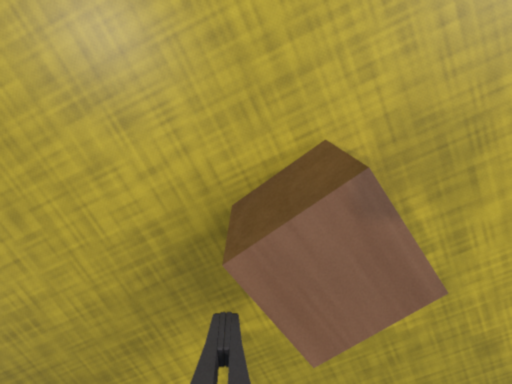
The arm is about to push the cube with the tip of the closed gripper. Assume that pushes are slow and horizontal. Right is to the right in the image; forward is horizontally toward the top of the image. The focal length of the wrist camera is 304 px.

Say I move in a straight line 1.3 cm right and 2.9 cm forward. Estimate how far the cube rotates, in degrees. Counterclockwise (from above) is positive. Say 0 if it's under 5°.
-18
